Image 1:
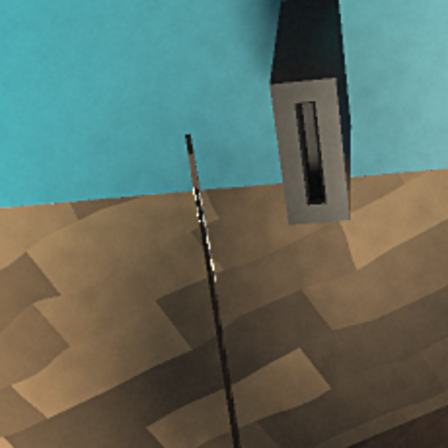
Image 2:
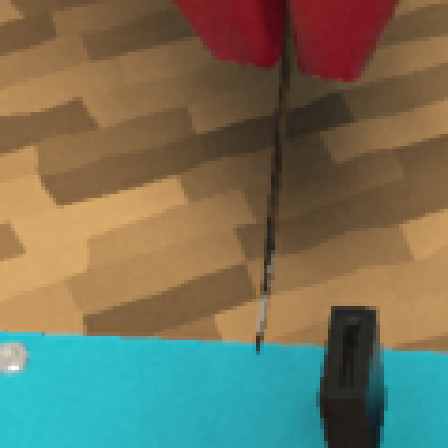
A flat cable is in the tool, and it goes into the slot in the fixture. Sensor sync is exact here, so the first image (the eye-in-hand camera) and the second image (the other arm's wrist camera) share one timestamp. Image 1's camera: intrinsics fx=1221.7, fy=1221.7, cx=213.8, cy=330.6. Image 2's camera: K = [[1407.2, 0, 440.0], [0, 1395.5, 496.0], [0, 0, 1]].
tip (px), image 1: (196, 180)
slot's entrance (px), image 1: (311, 154)
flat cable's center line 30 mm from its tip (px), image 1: (226, 377)
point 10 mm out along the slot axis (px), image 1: (307, 210)
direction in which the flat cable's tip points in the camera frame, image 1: [-0.08, -0.56, 0.82]
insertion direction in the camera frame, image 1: [0.09, -0.59, 0.80]
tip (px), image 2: (263, 323)
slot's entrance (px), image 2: (348, 351)
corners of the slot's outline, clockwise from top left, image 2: (347, 320), (357, 320), (349, 384), (338, 383)
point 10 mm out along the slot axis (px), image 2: (342, 300)
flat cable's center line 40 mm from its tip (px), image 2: (285, 73)
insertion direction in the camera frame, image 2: [0.02, 0.53, 0.85]
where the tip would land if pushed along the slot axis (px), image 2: (267, 344)
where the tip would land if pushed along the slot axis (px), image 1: (200, 158)
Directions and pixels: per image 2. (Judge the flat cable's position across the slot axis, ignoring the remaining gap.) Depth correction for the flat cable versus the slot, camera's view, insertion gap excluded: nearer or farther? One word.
nearer
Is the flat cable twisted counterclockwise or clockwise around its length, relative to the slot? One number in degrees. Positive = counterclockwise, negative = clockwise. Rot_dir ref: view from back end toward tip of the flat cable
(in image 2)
0
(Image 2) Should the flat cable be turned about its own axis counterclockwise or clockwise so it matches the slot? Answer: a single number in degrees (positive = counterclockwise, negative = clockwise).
0
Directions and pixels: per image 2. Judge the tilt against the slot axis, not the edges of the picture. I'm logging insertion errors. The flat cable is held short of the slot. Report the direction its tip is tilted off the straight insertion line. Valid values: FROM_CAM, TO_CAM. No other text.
FROM_CAM
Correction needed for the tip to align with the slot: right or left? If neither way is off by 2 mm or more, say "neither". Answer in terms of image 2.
right
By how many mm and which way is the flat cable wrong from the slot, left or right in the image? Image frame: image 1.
10.0 mm left
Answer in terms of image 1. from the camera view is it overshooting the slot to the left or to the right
to the left
